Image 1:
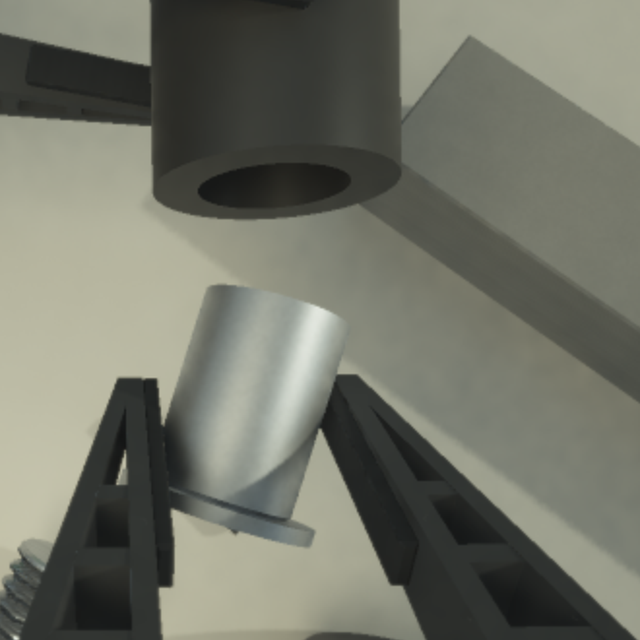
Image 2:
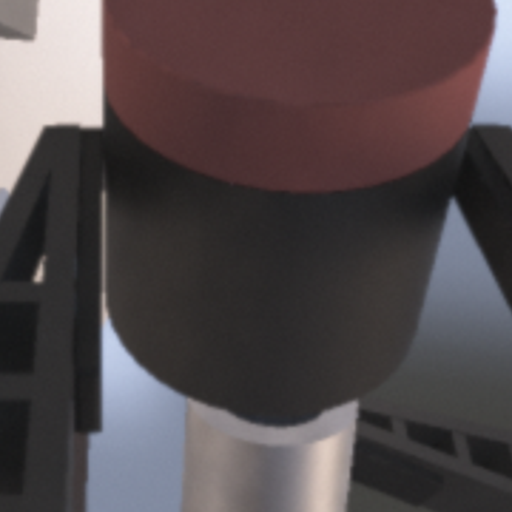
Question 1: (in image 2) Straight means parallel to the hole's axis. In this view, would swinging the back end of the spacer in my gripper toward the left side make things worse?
No
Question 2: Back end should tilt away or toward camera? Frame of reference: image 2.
away
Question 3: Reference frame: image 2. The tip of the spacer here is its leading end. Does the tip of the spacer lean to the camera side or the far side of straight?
It leans to the far side, by 17.9°.
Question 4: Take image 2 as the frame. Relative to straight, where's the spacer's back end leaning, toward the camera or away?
It's leaning toward the camera.
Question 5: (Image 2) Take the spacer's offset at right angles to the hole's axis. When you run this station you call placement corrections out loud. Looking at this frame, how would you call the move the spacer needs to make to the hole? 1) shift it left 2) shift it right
1
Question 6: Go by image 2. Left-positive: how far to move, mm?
2.7 mm
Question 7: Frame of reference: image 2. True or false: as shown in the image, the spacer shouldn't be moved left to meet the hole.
False
